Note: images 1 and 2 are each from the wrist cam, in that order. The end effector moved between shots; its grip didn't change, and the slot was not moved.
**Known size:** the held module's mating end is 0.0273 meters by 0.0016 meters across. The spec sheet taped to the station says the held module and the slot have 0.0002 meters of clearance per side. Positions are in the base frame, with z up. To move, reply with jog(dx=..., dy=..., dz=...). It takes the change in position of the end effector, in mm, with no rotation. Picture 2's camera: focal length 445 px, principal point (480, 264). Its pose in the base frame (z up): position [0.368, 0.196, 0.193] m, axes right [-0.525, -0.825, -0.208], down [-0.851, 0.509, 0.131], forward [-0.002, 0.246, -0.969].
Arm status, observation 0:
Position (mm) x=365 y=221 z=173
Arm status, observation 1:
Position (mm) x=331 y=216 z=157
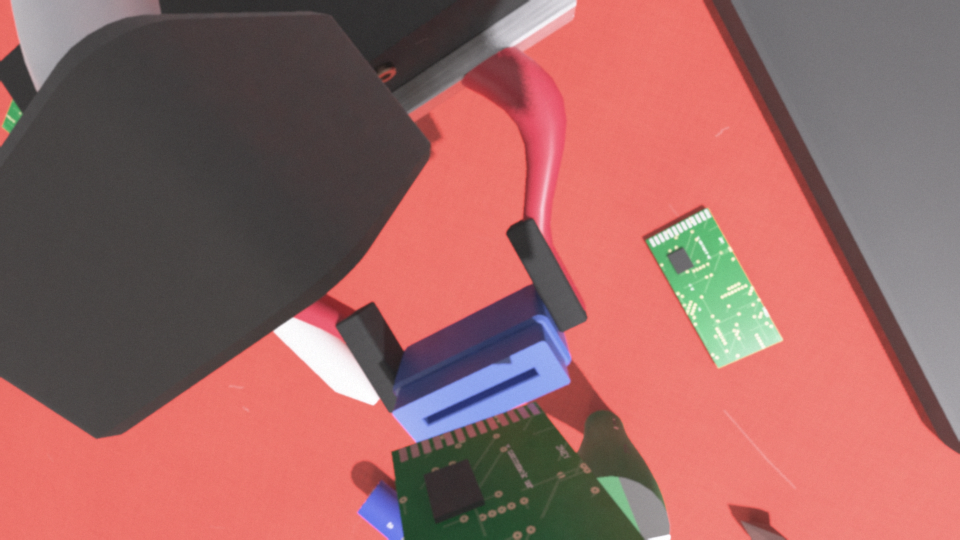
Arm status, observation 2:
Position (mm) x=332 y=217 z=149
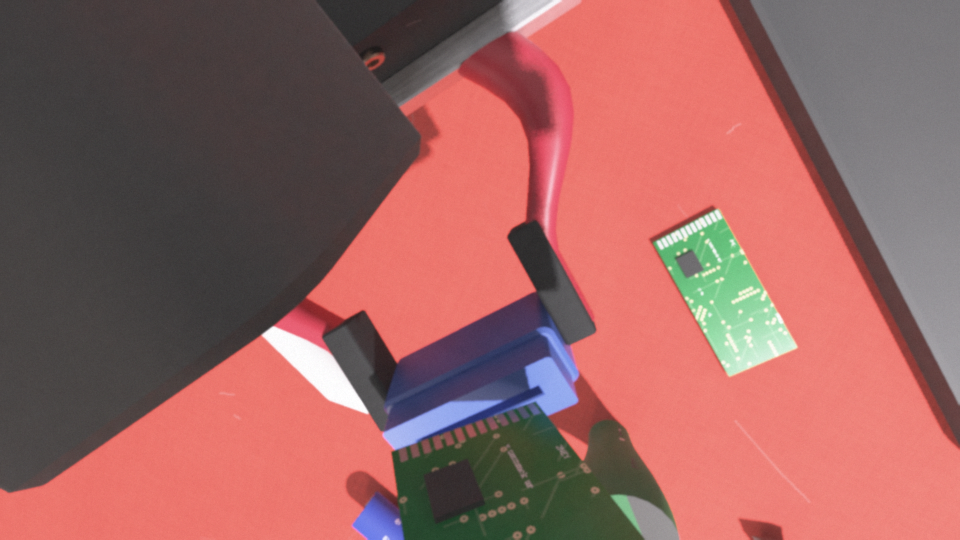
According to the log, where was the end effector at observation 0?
x=365 y=221 z=173

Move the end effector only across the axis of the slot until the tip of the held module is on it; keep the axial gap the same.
jog(dx=-4, dy=0, dz=-1)
